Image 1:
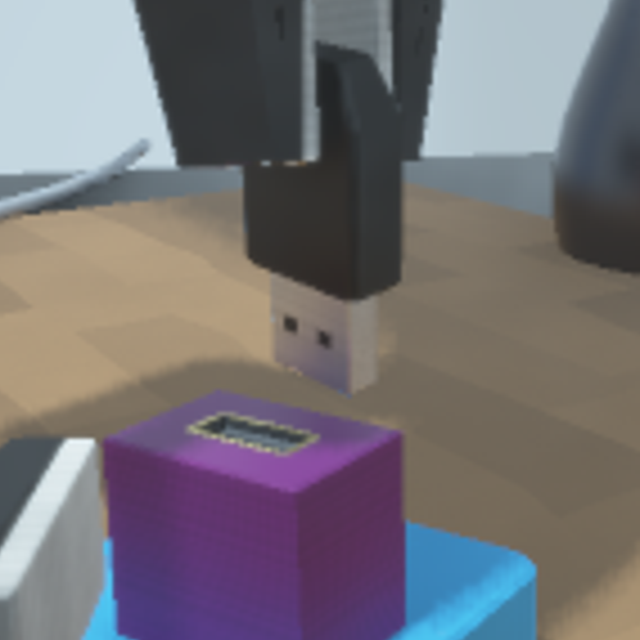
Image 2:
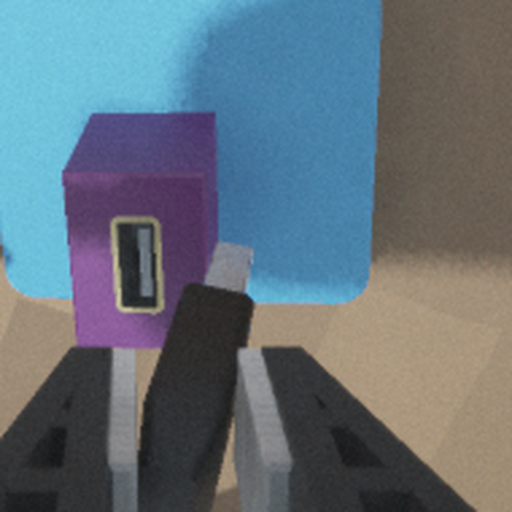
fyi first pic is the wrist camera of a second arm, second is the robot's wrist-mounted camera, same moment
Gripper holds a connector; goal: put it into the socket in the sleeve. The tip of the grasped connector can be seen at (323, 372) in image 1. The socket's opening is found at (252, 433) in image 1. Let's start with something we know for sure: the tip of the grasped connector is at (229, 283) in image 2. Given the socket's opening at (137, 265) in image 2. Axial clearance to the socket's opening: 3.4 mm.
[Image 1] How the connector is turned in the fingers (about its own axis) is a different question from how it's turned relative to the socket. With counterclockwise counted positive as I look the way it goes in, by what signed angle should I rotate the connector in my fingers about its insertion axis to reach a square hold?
4°

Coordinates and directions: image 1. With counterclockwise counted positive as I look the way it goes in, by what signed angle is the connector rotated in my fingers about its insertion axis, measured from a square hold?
-4°

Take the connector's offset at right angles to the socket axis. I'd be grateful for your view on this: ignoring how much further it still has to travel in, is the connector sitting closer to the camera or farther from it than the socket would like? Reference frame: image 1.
farther

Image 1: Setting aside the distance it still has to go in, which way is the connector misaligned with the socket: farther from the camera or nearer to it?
Farther

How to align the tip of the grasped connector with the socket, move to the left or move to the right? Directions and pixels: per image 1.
left

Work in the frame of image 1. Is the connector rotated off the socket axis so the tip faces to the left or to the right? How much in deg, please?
left, 1 degree

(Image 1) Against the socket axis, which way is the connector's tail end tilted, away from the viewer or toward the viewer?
toward

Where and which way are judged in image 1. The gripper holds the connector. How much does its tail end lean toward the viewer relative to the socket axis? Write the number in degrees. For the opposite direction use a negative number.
10

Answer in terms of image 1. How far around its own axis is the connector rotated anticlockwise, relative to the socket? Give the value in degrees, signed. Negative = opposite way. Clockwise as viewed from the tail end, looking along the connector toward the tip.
-9

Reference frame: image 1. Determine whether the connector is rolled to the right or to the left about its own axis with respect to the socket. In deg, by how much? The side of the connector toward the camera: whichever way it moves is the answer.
left, 9 degrees
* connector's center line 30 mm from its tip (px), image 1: (319, 109)
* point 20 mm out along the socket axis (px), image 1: (244, 244)
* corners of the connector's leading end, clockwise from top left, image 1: (271, 361), (301, 348), (377, 383), (348, 397)
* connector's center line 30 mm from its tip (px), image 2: (177, 462)
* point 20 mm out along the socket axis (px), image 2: (114, 353)
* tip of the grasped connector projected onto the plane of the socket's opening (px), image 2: (230, 270)
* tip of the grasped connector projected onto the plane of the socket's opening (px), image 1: (324, 400)

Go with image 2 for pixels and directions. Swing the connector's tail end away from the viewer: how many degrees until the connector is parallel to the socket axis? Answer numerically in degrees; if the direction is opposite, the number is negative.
-8

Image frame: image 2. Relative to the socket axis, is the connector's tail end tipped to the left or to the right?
left
